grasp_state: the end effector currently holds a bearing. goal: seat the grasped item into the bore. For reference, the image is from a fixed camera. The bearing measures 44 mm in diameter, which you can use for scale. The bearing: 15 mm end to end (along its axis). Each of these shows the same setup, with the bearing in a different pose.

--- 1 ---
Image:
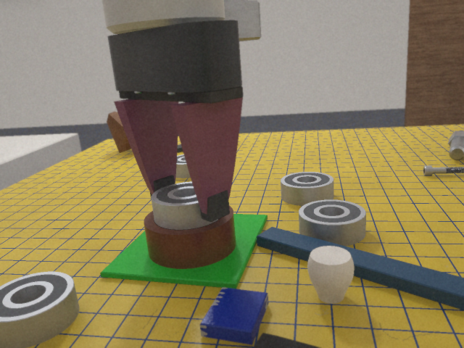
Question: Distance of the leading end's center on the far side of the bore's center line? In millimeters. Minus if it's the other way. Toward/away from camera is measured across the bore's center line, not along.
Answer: 0.0

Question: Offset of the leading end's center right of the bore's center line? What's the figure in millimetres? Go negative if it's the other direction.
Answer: 0.0

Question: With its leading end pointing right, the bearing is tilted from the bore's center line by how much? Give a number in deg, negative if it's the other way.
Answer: 0
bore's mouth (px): (188, 215)

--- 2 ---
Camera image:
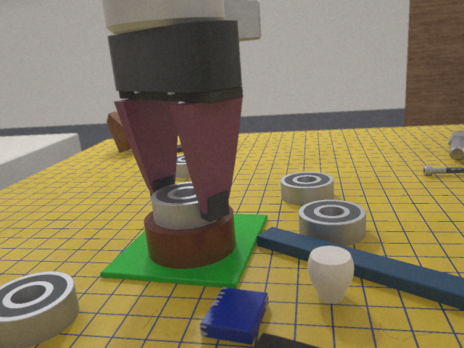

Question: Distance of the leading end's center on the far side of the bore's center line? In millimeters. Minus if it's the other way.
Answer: 0.0

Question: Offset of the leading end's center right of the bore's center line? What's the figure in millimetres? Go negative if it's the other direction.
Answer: -0.1

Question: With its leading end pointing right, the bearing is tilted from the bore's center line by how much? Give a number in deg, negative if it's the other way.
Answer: 0
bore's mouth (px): (188, 215)

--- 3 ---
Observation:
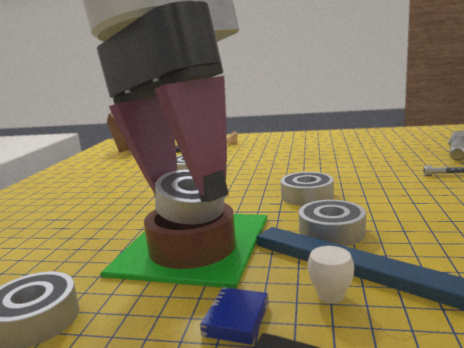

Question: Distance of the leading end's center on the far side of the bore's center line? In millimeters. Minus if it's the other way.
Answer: 3.8

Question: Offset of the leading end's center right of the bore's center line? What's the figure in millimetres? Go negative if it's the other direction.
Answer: 1.3

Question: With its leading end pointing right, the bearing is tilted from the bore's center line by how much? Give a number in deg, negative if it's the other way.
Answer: -8
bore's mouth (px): (188, 215)

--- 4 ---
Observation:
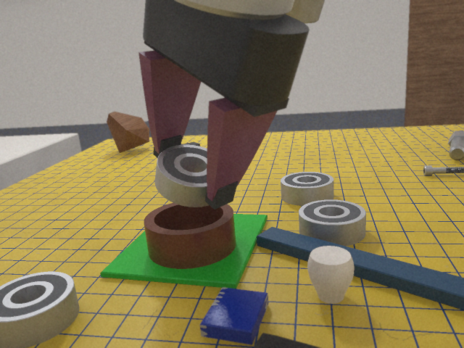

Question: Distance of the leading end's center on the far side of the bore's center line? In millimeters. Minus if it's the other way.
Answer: 2.1

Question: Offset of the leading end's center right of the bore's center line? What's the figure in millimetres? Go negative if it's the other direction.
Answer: 2.9

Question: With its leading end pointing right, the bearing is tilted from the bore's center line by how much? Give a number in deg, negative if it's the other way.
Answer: -13
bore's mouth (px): (188, 215)

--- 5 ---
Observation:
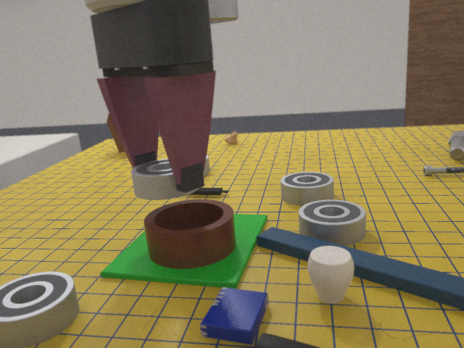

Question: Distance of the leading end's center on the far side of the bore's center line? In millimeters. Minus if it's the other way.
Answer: 17.8

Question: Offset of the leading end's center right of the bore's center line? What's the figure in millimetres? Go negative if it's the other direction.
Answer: -11.5

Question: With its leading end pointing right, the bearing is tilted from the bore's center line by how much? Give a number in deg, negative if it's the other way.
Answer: 0
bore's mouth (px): (188, 215)

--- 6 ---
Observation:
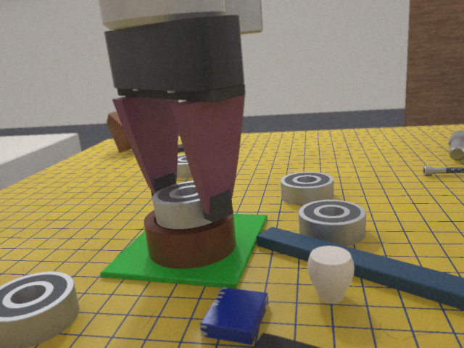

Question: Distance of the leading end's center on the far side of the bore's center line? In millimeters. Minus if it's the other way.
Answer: -5.1

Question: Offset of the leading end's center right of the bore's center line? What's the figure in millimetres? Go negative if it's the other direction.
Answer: 1.7

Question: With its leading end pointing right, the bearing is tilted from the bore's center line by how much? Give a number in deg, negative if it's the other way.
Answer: 3
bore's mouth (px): (188, 215)

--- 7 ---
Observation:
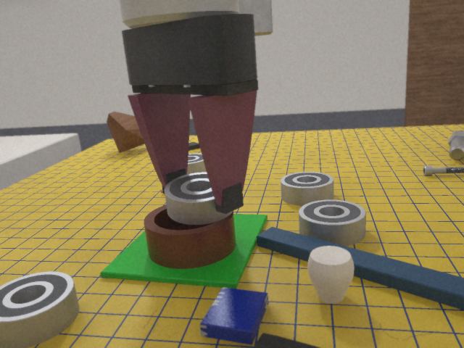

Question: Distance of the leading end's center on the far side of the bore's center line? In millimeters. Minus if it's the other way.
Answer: 4.2

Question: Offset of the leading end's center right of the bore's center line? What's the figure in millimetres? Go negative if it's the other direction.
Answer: 8.4

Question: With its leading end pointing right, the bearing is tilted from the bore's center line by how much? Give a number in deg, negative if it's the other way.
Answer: 0
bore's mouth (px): (188, 215)

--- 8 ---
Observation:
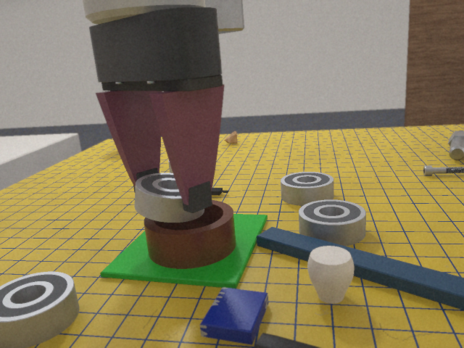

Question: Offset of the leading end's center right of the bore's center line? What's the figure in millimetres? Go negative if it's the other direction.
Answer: -11.3

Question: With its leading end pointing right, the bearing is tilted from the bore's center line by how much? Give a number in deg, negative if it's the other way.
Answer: -11
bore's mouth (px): (188, 215)
